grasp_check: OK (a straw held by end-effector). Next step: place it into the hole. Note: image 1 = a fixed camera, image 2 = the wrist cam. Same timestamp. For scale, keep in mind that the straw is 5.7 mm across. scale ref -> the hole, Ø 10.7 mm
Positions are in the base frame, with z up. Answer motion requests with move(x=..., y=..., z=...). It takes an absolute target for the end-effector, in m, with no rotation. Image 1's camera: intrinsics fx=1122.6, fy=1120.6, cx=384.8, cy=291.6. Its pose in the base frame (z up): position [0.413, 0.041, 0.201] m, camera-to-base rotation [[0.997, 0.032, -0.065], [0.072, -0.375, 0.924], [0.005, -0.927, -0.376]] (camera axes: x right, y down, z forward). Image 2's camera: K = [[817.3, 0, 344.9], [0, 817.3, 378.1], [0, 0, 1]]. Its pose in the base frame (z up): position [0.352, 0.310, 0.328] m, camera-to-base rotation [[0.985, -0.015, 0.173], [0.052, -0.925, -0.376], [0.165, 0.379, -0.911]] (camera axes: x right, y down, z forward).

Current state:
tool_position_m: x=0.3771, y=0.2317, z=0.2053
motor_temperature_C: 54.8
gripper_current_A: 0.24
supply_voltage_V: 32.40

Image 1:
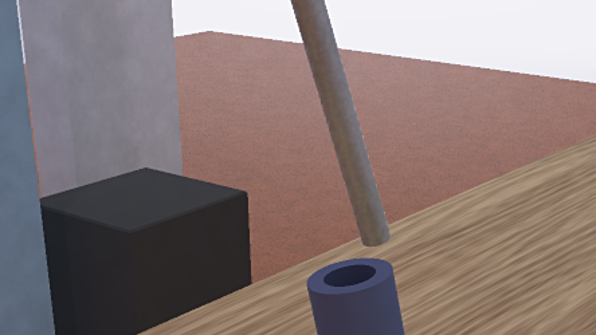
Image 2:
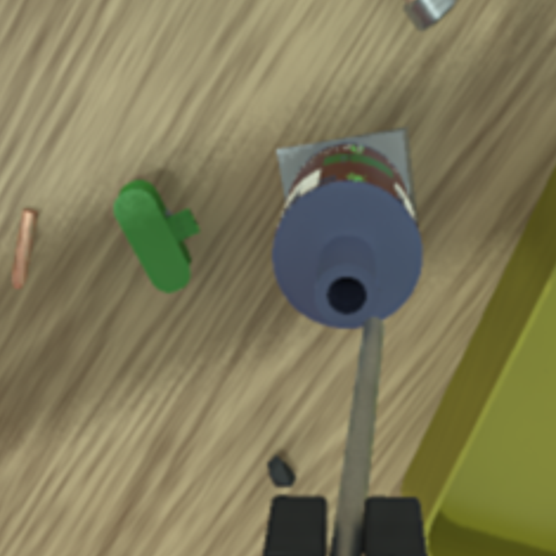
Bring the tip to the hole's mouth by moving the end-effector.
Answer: move(x=0.3713, y=0.2372, z=0.1955)
